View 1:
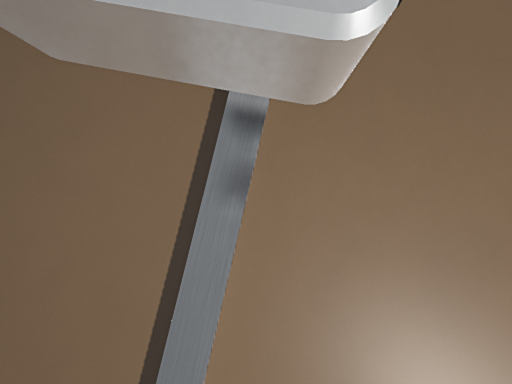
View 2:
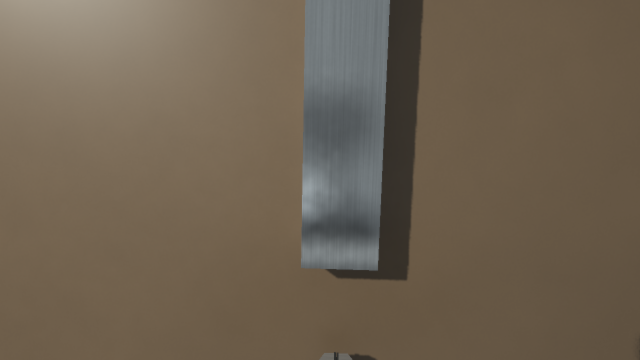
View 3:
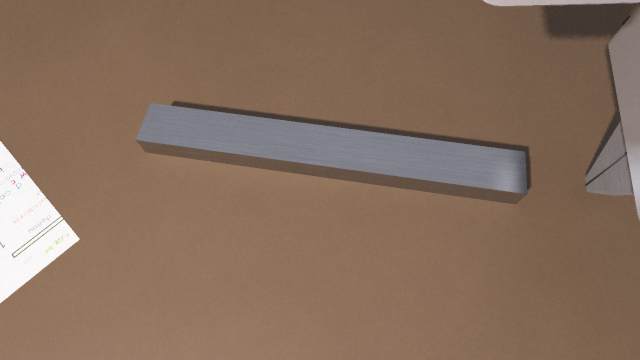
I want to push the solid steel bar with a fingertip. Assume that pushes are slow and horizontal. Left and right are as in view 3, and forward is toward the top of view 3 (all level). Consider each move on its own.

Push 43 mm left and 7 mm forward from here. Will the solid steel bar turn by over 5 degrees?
No

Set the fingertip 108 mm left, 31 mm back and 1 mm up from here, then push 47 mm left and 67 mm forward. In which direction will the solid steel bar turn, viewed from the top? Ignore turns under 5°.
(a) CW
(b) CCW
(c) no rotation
c

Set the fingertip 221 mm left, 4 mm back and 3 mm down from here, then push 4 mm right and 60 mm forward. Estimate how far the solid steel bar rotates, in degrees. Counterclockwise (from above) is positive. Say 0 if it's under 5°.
-18

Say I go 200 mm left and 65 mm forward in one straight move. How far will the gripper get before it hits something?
About 33 mm

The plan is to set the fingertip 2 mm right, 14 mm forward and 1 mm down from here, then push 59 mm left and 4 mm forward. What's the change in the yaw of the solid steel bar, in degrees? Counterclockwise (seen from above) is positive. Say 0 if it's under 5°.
0

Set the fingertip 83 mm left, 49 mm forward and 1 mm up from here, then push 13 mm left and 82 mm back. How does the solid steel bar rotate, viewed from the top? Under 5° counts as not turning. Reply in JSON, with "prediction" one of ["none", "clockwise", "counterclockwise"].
{"prediction": "clockwise"}

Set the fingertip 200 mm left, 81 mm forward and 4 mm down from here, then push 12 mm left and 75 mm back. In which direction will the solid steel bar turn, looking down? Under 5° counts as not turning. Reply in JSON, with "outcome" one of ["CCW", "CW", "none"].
{"outcome": "CCW"}
